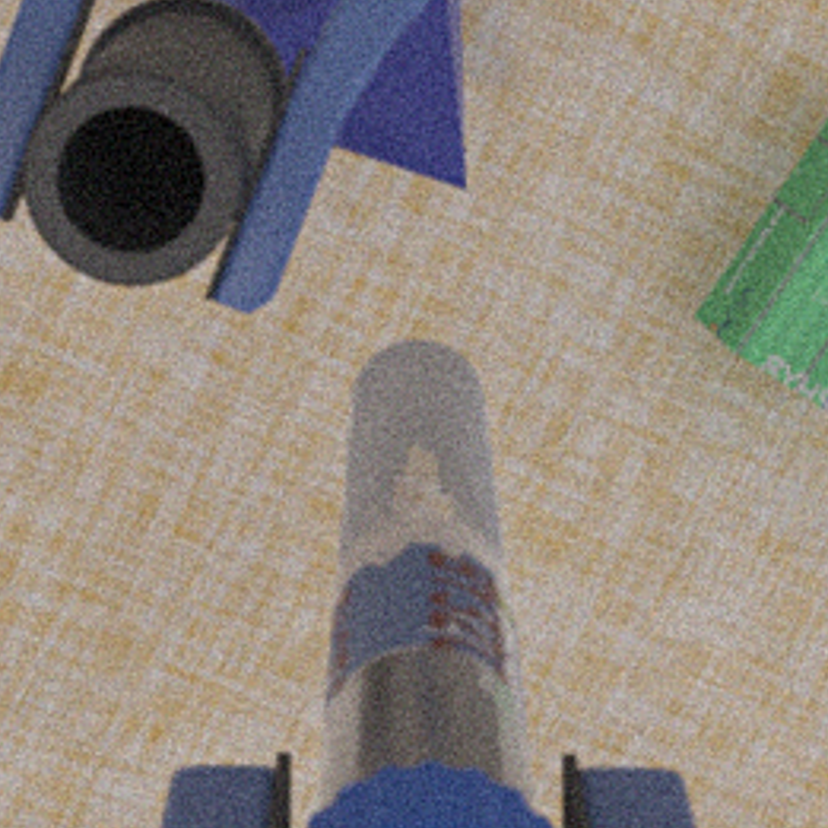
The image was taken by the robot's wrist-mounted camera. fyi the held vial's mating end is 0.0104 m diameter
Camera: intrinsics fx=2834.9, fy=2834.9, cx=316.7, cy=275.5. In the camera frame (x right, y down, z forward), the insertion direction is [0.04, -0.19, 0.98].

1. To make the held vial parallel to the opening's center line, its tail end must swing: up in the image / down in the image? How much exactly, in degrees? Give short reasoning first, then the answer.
Tip at (417, 402)
50 mm back along its center line: (422, 603)
If it were straight, that would be at (411, 603)
The difference has a component of 0.6 px up in the image
At about 16.31 px/mm, that's 0.6 / 16.31 = 0.0 mm
Its tail end leans asin(0.0 / 50) = 0° that way
=> 0°

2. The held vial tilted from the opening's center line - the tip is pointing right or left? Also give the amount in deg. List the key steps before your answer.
Tip at (417, 402)
50 mm back along its center line: (422, 603)
If it were straight, that would be at (411, 603)
The difference has a component of 10.9 px right
At about 17.02 px/mm, that's 10.9 / 17.02 = 0.6 mm
Its tail end leans asin(0.6 / 50) = 1° that way, so its tip points left
=> 1° left

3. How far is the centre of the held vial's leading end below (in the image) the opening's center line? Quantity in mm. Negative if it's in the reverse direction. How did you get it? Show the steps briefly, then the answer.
Tip at (417, 402), opening at (130, 180)
Gap along the axis ≈ 11.7 mm
Pushed straight in, it lands at (418, 368)
Its miss has a component of 186.1 px down in the image
Scale that way ≈ 12.3 px/mm
Offset = 186.1 / 12.3 = 15.1 mm
=> 15.1

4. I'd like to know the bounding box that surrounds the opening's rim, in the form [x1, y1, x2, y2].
[55, 105, 205, 253]

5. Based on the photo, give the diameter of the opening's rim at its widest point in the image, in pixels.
151

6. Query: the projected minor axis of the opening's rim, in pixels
147

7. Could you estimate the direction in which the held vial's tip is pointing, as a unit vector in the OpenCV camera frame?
[0.03, -0.19, 0.98]

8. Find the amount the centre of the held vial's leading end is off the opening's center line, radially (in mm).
27.5
